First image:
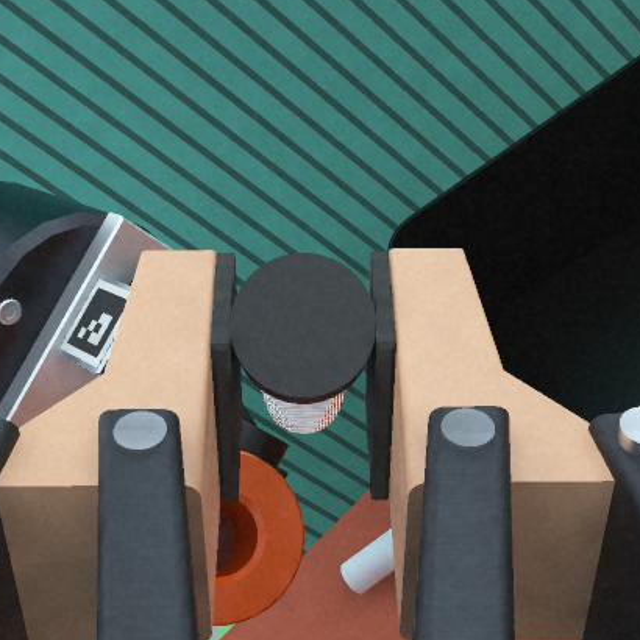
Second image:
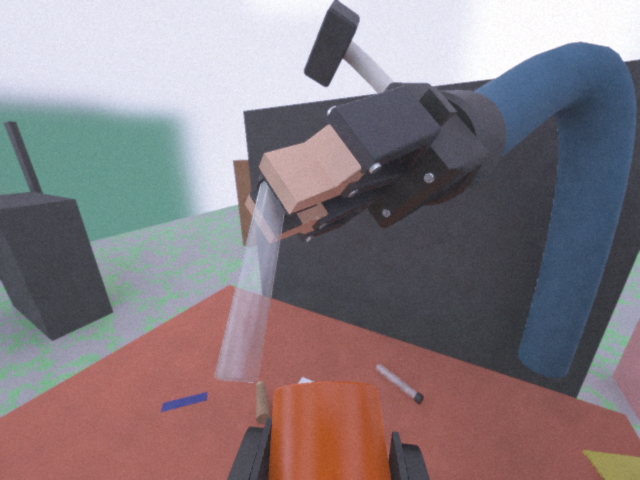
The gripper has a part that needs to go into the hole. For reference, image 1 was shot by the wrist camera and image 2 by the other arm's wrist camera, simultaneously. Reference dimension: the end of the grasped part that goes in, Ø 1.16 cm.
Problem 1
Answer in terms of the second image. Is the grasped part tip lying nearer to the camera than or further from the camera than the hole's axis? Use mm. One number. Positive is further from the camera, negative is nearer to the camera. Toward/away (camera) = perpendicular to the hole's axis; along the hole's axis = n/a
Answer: +5.4

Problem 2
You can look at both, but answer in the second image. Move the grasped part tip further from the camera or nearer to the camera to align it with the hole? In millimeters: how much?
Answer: Nearer, 5.4 mm

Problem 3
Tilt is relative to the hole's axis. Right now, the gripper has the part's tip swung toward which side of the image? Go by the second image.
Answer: Left

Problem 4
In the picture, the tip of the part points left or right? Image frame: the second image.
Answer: left

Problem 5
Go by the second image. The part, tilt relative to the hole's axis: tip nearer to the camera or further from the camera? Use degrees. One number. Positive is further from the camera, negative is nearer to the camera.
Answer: +8

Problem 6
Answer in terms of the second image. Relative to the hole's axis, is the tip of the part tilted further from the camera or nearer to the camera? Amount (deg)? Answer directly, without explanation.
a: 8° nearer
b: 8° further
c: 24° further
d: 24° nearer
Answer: b

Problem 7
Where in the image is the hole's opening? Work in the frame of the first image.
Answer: [218, 535]

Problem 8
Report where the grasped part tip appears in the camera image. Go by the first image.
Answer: [303, 395]

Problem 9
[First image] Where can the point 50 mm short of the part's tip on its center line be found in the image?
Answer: [303, 357]

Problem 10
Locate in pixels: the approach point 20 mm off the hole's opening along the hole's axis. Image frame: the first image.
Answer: [231, 533]

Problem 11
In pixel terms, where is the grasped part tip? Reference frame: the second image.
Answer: [236, 380]

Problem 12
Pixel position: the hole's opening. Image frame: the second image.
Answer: [325, 390]

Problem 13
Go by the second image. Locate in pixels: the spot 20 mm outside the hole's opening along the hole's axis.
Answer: [322, 315]

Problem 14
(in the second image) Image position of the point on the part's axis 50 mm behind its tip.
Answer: [266, 228]

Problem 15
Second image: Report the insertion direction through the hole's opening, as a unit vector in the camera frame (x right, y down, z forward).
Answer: [0.02, 0.78, -0.62]

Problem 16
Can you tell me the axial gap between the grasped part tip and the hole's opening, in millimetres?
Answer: 3.1 mm

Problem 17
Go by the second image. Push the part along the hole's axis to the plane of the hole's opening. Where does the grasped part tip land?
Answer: [234, 394]

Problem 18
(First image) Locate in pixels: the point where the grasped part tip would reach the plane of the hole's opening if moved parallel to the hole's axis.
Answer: [300, 398]
